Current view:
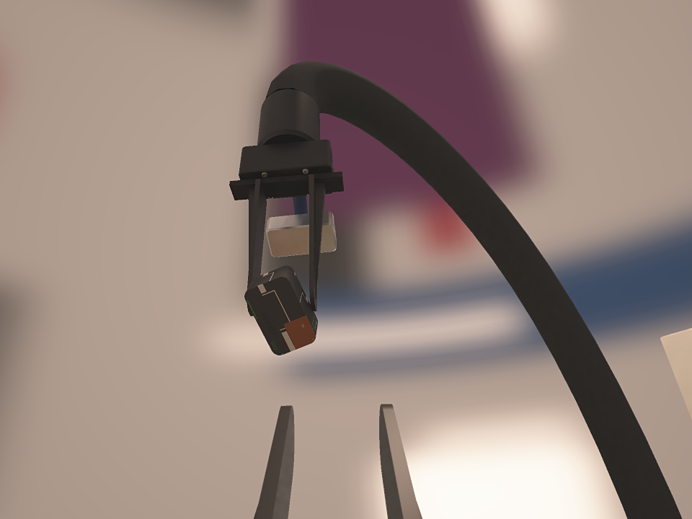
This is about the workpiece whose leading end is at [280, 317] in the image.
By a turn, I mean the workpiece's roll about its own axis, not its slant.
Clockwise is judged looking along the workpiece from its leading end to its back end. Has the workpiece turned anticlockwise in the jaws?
yes
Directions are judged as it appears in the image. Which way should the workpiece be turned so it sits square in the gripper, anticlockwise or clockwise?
clockwise
